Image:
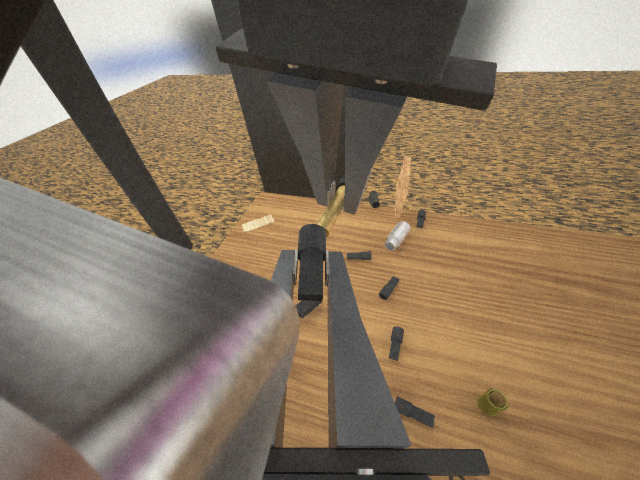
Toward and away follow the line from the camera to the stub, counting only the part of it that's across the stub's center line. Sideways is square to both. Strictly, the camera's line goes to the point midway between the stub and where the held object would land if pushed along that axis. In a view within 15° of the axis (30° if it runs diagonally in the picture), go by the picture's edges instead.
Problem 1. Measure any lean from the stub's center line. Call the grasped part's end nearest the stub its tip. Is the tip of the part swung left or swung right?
It's swung left.
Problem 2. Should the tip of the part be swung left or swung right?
It should be swung right.
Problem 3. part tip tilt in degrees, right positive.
-21
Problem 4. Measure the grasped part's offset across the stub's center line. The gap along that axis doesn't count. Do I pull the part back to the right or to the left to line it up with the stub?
right
